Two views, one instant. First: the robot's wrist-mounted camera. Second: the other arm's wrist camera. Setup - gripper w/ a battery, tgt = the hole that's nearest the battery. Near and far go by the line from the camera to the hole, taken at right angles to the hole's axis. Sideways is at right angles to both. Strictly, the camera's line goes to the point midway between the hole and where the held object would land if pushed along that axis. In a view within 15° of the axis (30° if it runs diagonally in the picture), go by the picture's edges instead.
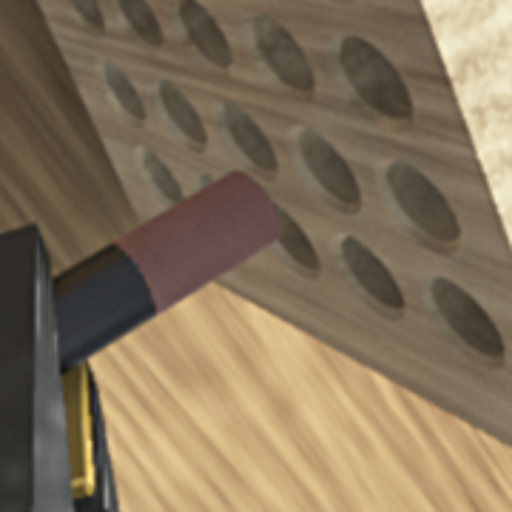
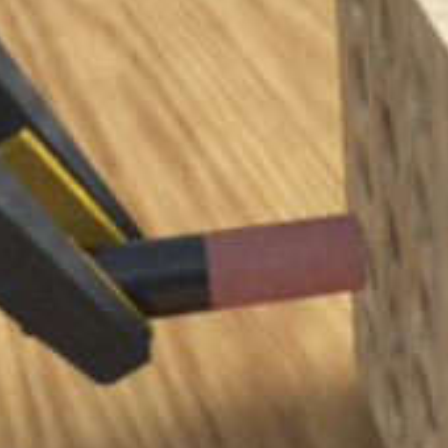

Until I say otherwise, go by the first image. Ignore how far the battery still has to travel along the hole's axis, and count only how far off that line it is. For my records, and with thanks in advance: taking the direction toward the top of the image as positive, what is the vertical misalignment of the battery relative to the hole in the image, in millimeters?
+1.6 mm
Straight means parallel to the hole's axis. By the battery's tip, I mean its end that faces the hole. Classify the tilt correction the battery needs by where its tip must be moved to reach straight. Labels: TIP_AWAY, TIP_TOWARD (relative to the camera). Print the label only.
TIP_TOWARD
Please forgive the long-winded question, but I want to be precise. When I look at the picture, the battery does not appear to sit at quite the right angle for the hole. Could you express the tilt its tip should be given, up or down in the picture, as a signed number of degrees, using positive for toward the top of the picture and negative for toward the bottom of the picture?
+4.7°
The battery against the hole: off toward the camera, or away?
away
